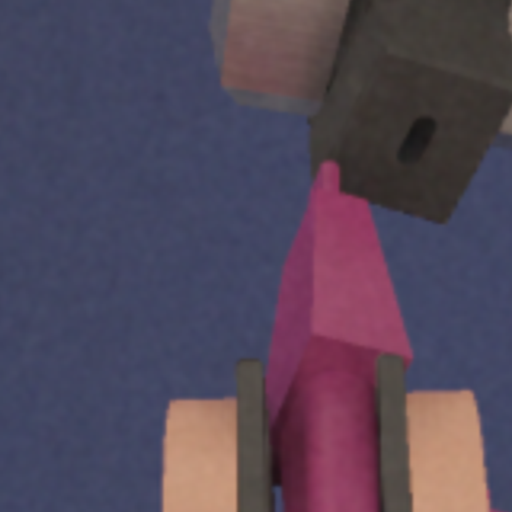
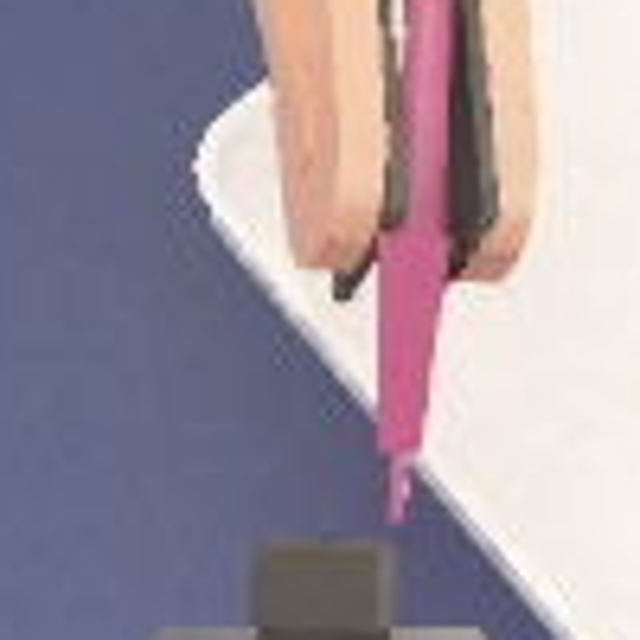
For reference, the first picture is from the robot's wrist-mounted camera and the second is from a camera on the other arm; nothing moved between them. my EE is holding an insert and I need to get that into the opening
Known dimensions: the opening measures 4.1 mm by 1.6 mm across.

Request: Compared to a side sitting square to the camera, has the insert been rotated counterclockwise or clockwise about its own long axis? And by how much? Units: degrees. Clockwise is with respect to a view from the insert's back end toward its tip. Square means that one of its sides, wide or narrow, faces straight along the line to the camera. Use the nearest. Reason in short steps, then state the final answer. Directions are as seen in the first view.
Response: Across its tip, its midline runs from (314, 180) to (331, 184)
Square to the camera, that would run from (314, 182) to (332, 182)
So it's rolled about 19° clockwise
Answer: clockwise, 19°

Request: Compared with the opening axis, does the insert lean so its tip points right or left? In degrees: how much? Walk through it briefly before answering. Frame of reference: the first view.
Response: Tip at (323, 182)
20 mm back along its center line: (328, 401)
If it were straight, that would be at (340, 409)
The difference has a component of 11.2 px left
At about 18.38 px/mm, that's 11.2 / 18.38 = 0.6 mm
Its back end leans asin(0.6 / 20) = 2° that way, so its tip points right
Answer: right, 2°

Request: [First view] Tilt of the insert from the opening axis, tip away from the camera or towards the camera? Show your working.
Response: If it were straight, the insert would be seen about 38° from end-on
It's seen about 37° from end-on
Its back end leans 38 - 37 = 1° towards the camera, so its tip points away from the camera
Answer: away

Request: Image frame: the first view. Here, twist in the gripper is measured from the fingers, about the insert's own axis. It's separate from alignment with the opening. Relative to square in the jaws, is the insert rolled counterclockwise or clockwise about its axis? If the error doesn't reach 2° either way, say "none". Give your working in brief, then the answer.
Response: Across its tip, its midline runs from (314, 180) to (331, 184)
Square in the fingers, that would run from (314, 182) to (332, 182)
So it's rolled about 20° clockwise
Answer: clockwise

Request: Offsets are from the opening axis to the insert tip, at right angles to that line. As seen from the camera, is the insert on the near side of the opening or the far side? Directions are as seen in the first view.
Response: far

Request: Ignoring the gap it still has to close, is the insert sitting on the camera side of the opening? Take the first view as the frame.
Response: No
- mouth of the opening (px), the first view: (416, 141)
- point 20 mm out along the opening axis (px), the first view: (448, 360)
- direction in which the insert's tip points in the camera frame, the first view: [0.01, -0.58, 0.82]
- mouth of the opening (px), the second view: (325, 542)
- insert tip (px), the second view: (395, 519)
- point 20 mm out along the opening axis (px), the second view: (332, 278)
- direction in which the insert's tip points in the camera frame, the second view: [-0.07, 1.00, 0.07]
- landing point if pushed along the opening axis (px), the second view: (394, 543)
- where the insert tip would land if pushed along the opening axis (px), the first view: (322, 164)

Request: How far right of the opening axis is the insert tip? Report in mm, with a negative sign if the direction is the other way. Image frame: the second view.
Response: 5.3

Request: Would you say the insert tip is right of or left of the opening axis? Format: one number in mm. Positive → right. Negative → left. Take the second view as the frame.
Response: 5.3
